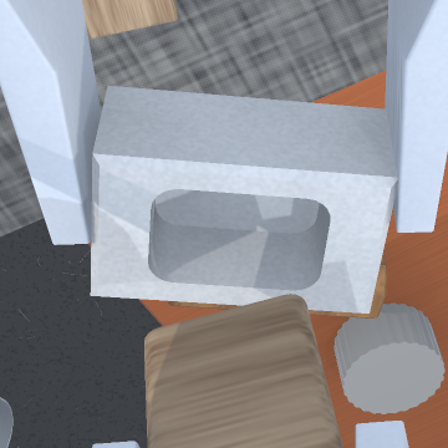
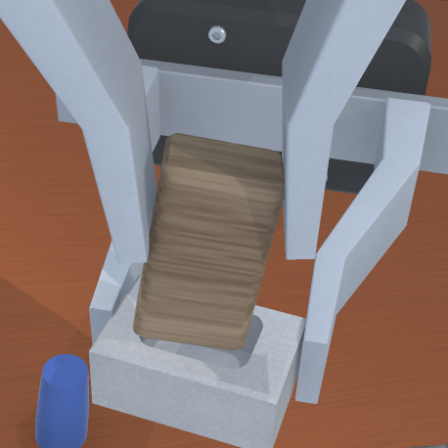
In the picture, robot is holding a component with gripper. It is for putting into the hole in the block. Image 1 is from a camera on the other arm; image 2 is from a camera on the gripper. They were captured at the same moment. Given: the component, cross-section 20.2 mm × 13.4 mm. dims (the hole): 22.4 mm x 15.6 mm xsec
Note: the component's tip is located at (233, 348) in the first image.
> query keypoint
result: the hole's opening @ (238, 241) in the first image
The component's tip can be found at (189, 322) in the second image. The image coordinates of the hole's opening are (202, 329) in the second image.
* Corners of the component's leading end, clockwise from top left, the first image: (148, 331), (296, 292), (314, 364), (172, 401)
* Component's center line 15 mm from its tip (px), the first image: (246, 436)
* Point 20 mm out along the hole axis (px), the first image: (234, 361)
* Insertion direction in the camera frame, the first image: [-0.04, -0.56, 0.83]
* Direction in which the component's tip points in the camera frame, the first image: [-0.16, -0.45, 0.88]
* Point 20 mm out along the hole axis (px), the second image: (205, 252)
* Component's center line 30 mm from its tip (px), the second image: (220, 183)
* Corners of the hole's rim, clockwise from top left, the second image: (164, 290), (267, 317), (243, 372), (133, 342)
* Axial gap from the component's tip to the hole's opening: 10.0 mm
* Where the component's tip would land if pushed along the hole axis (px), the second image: (188, 360)
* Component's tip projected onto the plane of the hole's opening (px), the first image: (235, 291)
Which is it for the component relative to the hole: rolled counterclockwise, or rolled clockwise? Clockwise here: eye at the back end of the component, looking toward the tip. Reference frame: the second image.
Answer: Counterclockwise
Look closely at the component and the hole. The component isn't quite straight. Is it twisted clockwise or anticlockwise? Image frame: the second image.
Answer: anticlockwise
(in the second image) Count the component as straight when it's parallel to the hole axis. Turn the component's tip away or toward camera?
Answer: away
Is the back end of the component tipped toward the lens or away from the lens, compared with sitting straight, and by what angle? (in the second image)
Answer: Away from the lens, 5.3°
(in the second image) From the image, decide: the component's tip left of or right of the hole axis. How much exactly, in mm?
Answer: Left, 2.4 mm
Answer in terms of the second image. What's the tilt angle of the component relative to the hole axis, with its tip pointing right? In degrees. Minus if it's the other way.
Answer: -8.3
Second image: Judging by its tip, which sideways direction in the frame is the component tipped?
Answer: Left
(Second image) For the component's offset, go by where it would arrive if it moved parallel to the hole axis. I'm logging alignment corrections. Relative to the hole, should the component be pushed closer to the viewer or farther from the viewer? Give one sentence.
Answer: It should be pushed farther from the viewer.
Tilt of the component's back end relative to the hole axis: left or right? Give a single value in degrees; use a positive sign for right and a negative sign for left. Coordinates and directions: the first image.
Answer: 6.6
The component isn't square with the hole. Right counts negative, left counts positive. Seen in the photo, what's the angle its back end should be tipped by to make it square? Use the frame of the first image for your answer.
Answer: 6.6°
